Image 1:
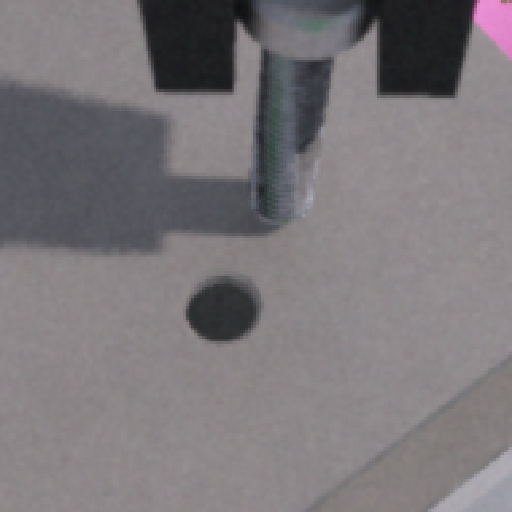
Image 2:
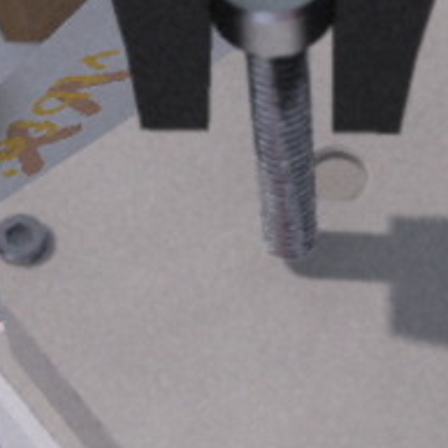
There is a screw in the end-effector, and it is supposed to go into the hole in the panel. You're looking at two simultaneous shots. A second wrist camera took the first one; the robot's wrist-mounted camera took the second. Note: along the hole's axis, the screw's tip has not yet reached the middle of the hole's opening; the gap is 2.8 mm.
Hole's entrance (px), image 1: (220, 306)
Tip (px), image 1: (279, 196)
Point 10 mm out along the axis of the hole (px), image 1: (217, 257)
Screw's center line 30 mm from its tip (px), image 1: (299, 43)
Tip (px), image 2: (290, 239)
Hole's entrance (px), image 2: (338, 174)
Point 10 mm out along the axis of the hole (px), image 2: (341, 124)
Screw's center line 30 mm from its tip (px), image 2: (277, 63)
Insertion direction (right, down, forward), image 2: [-0.02, 0.47, 0.88]
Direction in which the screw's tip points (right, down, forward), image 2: [0.04, 0.53, 0.85]
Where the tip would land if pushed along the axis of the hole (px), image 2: (290, 251)
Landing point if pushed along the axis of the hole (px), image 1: (279, 210)

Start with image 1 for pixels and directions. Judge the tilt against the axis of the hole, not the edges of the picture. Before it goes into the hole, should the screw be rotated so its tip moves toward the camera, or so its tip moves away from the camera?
It should be rotated so its tip moves toward the camera.

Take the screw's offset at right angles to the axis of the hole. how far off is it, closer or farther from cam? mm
farther, 9 mm

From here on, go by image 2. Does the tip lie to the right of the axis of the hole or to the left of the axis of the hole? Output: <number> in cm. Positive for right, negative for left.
-0.5

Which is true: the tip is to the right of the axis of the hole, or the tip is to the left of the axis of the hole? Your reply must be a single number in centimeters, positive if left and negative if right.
0.5

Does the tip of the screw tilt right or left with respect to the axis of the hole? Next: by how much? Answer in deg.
Right, 3 deg

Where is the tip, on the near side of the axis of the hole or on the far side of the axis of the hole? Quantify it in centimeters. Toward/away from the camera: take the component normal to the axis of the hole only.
Near side, 1.0 cm
